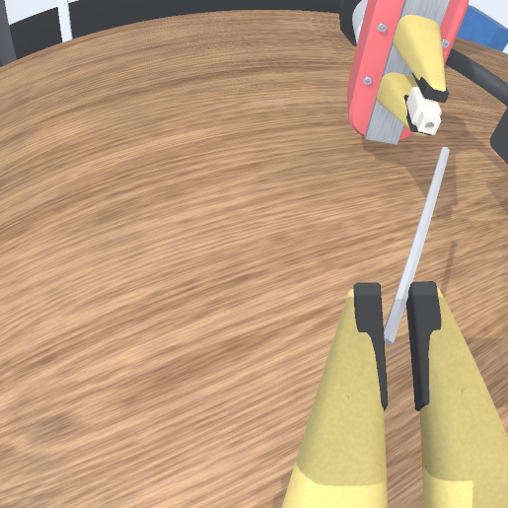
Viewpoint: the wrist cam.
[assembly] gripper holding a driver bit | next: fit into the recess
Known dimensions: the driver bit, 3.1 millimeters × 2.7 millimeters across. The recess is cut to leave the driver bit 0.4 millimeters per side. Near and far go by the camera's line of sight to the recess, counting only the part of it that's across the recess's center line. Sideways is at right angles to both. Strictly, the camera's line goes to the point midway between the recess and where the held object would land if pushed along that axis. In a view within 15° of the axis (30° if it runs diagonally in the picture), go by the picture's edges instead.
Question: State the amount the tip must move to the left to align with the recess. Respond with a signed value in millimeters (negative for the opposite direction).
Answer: 2.8
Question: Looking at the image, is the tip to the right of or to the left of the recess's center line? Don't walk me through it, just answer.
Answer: Right
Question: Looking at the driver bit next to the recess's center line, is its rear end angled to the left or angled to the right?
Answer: Left
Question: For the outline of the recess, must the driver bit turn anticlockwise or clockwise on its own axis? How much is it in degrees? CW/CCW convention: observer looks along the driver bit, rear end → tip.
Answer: Can't tell exactly from this view: probably between 33.0° clockwise and 5.0° anticlockwise. A closer look or another angle would help.
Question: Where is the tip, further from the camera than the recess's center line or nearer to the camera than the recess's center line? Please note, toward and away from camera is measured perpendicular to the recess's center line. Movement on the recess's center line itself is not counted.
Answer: Nearer
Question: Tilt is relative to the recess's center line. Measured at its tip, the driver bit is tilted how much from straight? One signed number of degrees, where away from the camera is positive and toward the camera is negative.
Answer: +13.1°
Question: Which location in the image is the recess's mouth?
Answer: (429, 125)
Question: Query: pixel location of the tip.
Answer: (445, 149)
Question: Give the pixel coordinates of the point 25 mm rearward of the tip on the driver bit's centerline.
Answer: (433, 191)
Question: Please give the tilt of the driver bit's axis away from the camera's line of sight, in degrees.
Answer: 31.7°
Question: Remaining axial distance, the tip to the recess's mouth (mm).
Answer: 18.9 mm
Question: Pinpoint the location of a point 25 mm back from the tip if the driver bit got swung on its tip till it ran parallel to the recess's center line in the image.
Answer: (461, 201)
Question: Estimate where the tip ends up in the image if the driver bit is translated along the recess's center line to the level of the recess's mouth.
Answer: (435, 120)
